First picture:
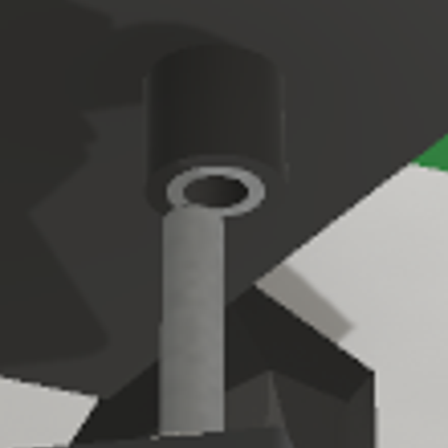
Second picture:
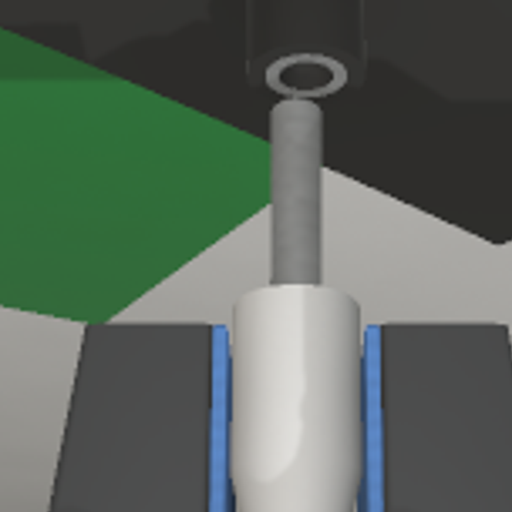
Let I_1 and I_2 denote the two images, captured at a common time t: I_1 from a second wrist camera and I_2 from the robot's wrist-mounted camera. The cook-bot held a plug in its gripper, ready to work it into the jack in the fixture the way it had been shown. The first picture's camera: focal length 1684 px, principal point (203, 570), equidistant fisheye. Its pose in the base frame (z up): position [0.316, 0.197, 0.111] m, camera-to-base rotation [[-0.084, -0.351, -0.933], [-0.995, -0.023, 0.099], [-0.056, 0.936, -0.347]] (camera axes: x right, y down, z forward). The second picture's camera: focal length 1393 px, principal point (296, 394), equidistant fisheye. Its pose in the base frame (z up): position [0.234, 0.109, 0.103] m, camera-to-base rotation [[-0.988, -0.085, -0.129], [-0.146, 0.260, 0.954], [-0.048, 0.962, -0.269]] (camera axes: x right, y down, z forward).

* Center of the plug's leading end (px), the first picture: (193, 213)
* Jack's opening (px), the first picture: (215, 192)
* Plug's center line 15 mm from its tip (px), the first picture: (192, 418)
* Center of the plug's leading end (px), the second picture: (296, 105)
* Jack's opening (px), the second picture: (306, 76)
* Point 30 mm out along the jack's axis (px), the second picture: (309, 427)
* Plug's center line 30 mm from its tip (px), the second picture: (296, 460)
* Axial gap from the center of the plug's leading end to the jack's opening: 2 mm
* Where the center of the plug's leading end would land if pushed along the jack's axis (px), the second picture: (296, 85)
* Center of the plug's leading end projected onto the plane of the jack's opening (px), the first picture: (192, 188)
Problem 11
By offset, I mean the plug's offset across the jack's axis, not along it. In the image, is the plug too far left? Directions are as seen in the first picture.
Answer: Yes
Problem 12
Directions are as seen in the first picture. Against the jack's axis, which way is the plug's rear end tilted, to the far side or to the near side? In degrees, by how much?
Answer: Near side, 0.1°
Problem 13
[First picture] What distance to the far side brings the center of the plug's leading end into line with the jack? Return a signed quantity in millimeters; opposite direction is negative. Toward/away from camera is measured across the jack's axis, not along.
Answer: 0
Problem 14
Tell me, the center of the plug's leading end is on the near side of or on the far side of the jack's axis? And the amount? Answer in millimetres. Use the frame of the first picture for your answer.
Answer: 0 mm
